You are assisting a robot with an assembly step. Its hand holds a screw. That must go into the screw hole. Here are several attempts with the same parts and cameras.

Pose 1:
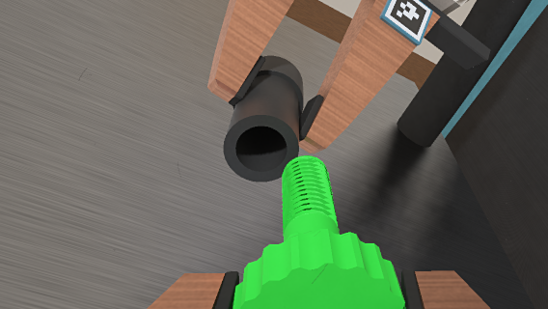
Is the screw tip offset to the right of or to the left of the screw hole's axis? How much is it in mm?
Right, 11.4 mm
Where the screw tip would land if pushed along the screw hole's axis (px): (305, 174)

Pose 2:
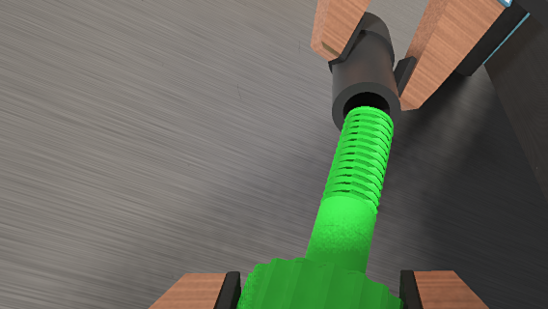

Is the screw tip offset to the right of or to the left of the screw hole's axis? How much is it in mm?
Right, 0.6 mm

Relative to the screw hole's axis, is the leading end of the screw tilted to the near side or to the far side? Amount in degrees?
Near side, 13°
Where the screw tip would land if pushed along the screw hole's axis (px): (366, 94)

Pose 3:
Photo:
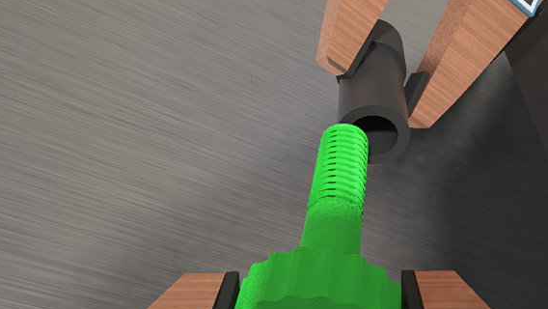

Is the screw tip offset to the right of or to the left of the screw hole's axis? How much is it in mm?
Left, 7.0 mm

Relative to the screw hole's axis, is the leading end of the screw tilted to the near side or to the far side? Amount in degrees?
Near side, 1°
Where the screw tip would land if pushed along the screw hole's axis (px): (345, 136)

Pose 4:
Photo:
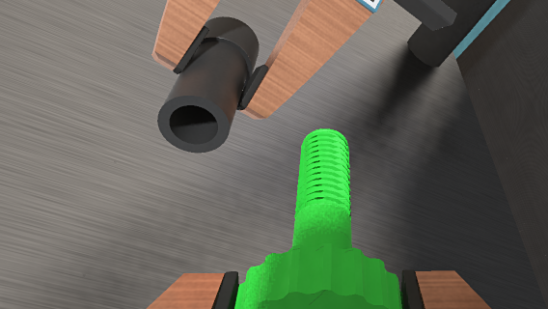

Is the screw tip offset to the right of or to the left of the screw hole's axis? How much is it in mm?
Right, 33.9 mm

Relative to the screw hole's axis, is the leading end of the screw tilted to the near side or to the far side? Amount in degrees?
0°
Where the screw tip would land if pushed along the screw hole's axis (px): (326, 125)

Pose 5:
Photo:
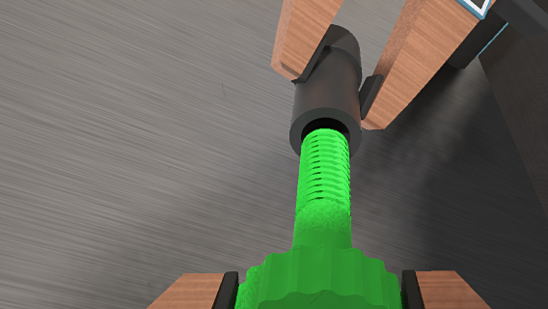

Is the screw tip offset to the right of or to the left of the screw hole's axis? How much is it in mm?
0.0 mm

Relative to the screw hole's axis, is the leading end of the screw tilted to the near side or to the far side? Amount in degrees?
0°
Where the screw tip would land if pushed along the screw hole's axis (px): (325, 137)

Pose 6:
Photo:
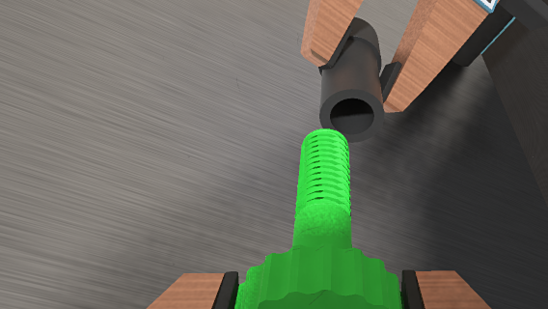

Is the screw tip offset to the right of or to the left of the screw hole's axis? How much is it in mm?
Left, 7.2 mm

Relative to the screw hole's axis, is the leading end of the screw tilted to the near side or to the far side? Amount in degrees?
0°
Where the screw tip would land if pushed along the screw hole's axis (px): (326, 106)

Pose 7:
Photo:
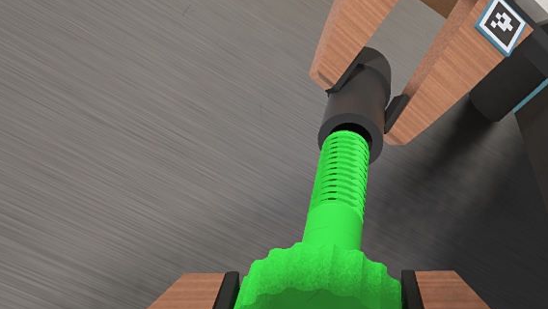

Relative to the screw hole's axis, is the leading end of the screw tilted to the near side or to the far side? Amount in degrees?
Near side, 4°
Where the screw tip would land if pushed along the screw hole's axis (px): (351, 119)

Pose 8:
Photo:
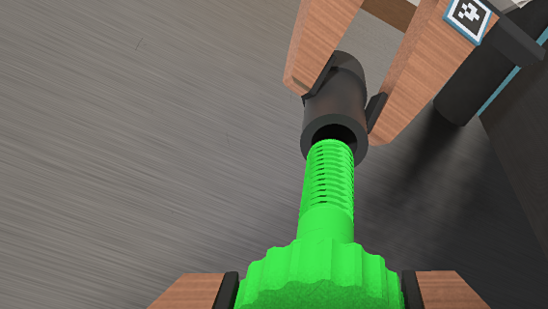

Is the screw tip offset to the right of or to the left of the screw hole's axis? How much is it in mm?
Left, 0.9 mm

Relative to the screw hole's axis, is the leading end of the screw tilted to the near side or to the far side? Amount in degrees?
Near side, 3°
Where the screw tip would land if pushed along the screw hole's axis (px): (330, 139)
